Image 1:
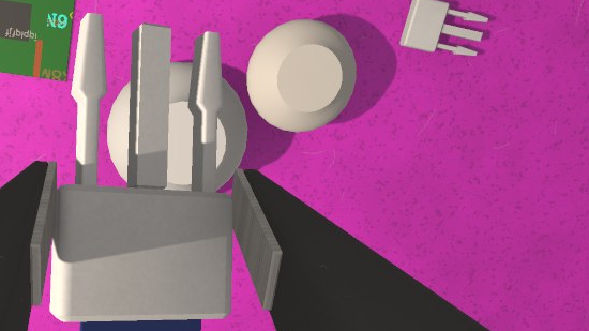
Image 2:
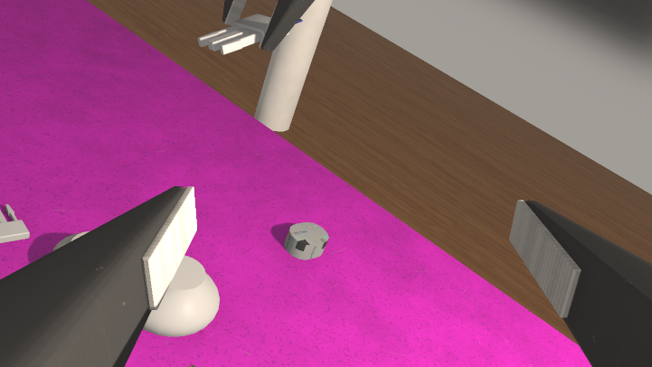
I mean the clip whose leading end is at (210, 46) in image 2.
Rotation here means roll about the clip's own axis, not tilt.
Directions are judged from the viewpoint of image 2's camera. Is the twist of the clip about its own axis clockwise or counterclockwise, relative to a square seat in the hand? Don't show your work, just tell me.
counterclockwise

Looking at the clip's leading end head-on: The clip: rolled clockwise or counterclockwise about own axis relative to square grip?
counterclockwise

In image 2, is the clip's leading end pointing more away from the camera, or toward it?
toward

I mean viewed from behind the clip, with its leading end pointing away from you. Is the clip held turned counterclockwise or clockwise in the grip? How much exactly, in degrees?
15° clockwise
